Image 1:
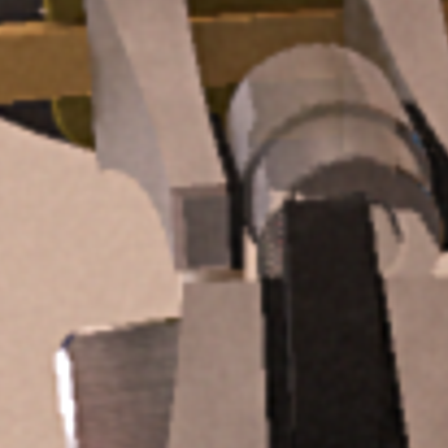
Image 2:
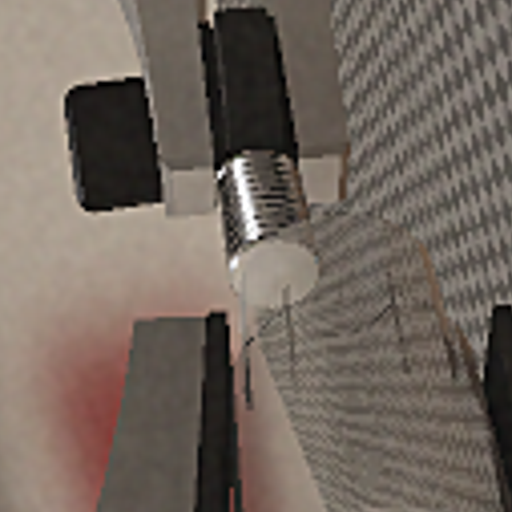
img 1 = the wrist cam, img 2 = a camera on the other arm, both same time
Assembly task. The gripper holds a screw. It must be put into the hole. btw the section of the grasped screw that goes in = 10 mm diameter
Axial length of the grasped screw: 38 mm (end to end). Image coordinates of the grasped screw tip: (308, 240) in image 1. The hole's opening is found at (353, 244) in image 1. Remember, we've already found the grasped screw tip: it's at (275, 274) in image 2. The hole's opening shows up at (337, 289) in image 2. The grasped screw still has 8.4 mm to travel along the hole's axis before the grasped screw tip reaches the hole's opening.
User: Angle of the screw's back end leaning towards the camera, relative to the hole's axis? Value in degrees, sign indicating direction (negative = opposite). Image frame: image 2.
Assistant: 1
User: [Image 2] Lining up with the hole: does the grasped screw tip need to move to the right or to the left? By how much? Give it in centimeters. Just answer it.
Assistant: 0.59 cm right
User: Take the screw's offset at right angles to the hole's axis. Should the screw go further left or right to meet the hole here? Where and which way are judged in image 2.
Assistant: right
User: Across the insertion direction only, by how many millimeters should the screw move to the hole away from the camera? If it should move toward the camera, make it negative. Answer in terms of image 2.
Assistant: -4.3 mm
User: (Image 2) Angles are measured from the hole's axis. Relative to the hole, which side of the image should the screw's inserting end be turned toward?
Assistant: Left
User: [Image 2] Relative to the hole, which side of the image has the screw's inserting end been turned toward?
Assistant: Right
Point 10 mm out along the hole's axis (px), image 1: (368, 290)
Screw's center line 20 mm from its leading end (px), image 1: (322, 350)
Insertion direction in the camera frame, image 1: [-0.12, -0.54, 0.84]
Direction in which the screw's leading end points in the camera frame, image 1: [-0.06, -0.55, 0.84]
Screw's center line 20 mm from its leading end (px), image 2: (254, 163)
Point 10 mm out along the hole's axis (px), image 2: (327, 225)
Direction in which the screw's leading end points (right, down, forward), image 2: [0.15, 0.72, -0.68]
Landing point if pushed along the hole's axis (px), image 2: (281, 330)
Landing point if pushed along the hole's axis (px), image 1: (299, 204)
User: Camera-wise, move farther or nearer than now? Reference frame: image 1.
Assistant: Farther
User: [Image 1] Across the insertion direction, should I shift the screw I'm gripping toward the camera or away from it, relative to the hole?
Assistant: I should shift it away from the camera.
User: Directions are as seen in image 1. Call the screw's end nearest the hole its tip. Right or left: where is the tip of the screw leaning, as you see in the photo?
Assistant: right
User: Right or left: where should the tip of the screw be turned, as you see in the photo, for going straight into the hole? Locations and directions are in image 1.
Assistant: left
